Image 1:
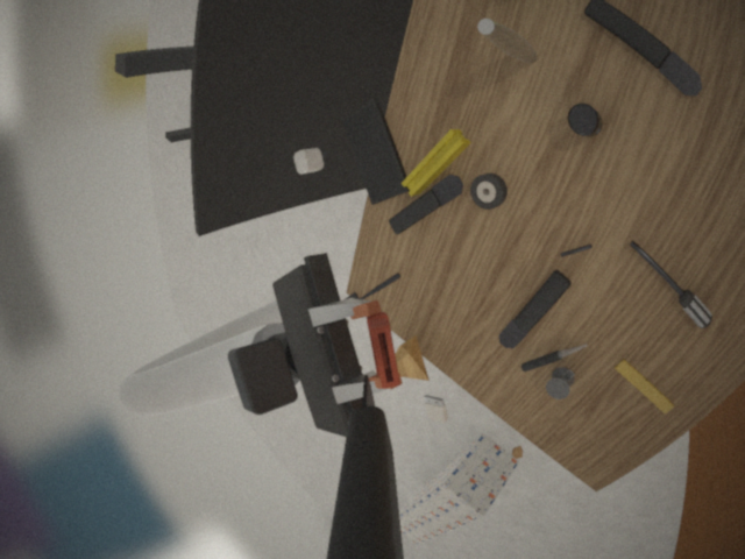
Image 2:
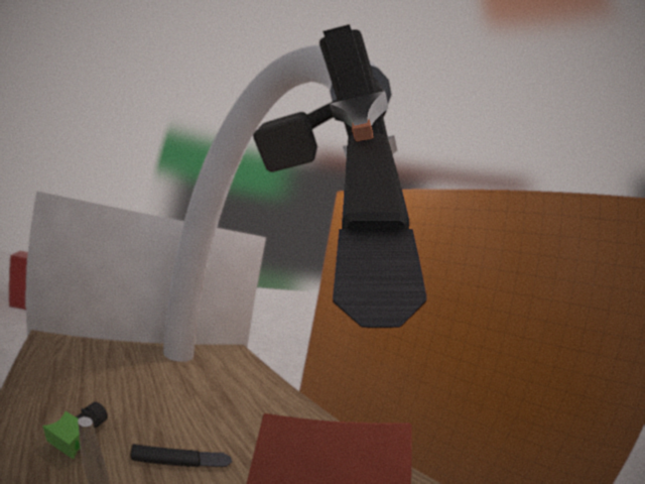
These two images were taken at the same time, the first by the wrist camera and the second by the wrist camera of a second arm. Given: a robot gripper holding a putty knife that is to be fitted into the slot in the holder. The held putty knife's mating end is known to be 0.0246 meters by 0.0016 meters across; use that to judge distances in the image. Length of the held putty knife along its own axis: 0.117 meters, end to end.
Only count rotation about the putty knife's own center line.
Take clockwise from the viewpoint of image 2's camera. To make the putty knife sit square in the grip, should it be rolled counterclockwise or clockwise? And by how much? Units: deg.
counterclockwise, 12.2 deg
